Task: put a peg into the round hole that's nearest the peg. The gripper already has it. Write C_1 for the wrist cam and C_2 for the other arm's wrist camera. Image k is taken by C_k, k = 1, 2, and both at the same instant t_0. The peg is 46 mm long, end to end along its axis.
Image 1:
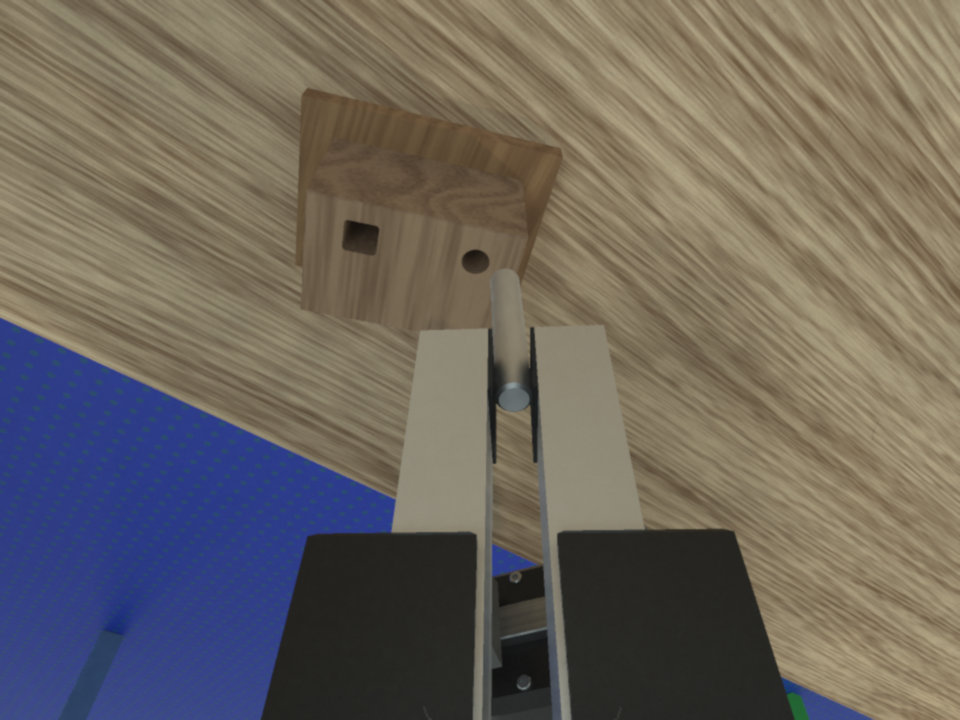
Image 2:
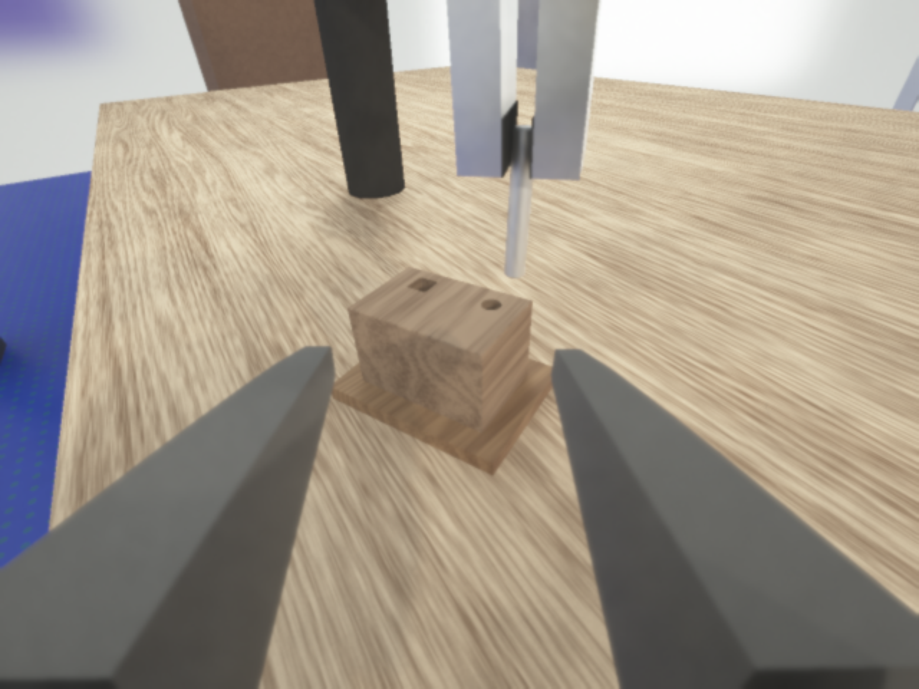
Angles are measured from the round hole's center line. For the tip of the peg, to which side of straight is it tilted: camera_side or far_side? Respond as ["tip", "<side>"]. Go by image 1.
["tip", "far_side"]
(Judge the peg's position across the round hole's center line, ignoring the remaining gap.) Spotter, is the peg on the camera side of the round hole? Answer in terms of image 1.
Yes
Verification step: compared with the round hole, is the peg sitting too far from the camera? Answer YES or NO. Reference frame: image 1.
NO
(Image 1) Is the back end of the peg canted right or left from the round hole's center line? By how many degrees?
1 degree right
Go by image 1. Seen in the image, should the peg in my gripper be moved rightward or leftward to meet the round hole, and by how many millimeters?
Leftward, 7.5 mm
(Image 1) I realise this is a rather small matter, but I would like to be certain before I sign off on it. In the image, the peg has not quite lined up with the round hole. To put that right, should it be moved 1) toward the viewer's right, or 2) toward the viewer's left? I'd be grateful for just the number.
2
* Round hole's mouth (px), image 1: x=475, y=261
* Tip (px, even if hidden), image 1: x=504, y=280
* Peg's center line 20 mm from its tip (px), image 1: x=508, y=323
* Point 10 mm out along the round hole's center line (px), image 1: x=474, y=282
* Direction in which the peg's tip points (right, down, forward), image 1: [0.00, -0.59, 0.81]
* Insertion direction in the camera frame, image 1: [0.01, -0.65, 0.76]
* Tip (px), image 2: x=514, y=275
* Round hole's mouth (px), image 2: x=491, y=304
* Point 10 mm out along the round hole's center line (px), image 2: x=491, y=280
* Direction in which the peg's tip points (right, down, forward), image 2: [-0.01, 0.84, 0.54]
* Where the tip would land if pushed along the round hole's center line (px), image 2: x=512, y=304
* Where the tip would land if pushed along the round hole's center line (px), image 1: x=503, y=255
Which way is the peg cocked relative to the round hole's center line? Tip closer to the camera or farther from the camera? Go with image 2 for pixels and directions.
Closer
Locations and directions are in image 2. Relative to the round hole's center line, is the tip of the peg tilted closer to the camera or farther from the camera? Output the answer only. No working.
Closer
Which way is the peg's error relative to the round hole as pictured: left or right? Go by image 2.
Right
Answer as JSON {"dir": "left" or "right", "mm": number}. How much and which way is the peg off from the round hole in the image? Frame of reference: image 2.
{"dir": "right", "mm": 7.8}
